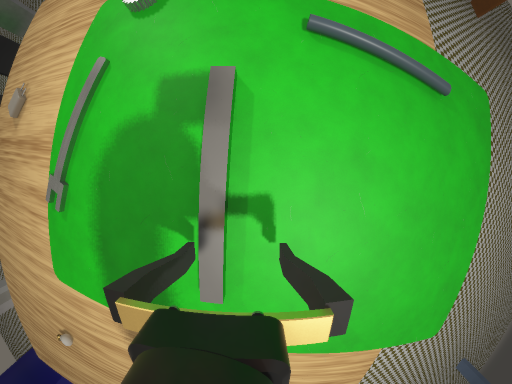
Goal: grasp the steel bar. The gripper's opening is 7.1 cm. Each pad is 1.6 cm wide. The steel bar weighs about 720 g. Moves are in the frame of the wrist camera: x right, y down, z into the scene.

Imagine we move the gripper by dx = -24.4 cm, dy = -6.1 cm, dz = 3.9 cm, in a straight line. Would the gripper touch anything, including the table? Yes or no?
Yes

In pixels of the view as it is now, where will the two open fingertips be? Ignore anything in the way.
(52, 184) and (81, 183)

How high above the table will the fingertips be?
-1.7 cm

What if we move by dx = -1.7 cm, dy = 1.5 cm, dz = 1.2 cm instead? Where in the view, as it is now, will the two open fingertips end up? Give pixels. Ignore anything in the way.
(182, 261) and (258, 264)

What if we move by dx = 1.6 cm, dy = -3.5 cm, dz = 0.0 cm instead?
(212, 210) and (299, 210)
